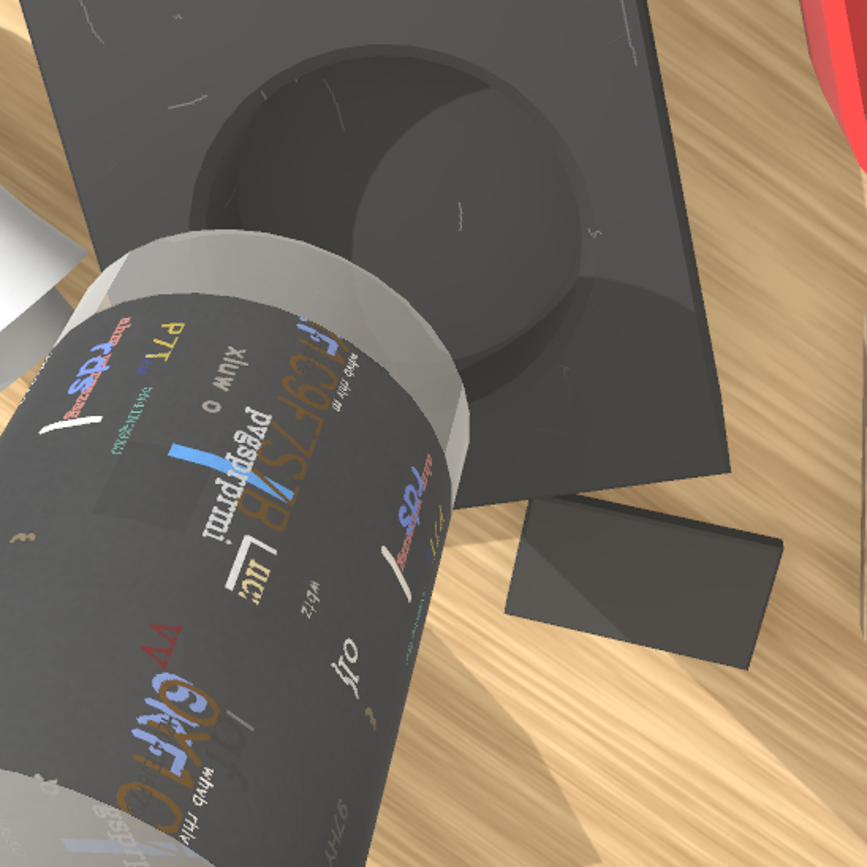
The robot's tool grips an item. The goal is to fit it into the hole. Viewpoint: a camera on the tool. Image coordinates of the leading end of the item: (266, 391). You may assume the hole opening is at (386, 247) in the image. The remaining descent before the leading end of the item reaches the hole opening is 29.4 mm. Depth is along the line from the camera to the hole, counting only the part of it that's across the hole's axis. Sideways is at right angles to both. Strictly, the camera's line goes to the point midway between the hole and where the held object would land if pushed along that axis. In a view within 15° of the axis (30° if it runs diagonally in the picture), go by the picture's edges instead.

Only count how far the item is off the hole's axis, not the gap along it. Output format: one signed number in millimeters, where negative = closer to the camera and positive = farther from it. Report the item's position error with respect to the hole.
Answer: 14.3

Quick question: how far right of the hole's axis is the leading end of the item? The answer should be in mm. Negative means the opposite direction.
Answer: -5.8

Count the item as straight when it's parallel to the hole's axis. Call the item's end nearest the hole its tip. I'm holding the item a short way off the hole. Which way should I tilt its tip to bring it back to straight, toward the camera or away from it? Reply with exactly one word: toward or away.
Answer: away

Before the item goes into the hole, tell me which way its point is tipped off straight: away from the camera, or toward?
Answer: Toward
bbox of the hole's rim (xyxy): [203, 59, 581, 421]
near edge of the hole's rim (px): (472, 79)
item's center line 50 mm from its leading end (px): (142, 695)
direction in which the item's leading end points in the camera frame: [0.27, -0.59, 0.76]
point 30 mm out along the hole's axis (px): (352, 322)
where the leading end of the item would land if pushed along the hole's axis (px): (309, 312)
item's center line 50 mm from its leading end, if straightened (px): (161, 588)
